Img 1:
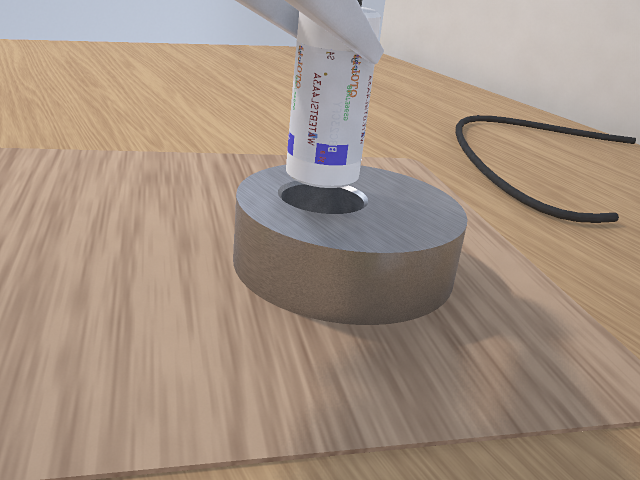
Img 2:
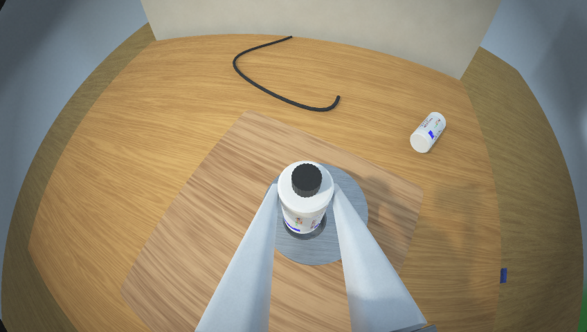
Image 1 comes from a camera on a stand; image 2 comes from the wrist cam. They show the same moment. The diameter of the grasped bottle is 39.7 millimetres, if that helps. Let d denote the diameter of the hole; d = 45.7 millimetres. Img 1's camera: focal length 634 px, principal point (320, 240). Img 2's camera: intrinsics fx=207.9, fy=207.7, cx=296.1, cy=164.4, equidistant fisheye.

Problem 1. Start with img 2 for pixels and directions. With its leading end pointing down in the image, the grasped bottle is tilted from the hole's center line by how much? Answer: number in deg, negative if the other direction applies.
0.0
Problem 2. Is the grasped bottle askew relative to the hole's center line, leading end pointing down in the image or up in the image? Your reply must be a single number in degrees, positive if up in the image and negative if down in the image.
0.0
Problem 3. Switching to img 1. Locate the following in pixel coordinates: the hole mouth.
(323, 195)
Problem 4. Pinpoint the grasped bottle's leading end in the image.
(322, 175)
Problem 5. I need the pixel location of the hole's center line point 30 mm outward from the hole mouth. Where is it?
(329, 142)
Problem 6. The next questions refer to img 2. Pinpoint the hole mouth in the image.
(304, 218)
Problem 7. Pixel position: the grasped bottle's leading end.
(302, 216)
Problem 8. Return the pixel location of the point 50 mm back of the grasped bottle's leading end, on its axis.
(304, 201)
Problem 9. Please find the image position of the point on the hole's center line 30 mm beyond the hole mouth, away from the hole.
(305, 211)
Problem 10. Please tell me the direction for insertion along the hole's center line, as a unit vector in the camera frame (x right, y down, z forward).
[0.00, 0.48, 0.88]
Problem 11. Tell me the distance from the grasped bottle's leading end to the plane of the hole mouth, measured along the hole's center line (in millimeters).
11 mm
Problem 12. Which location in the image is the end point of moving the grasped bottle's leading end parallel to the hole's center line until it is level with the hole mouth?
(302, 218)
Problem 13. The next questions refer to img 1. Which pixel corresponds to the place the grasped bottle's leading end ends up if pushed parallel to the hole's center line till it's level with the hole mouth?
(320, 194)
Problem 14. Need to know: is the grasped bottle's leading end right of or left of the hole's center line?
Left
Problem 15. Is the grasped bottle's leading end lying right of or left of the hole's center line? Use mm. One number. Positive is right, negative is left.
-2
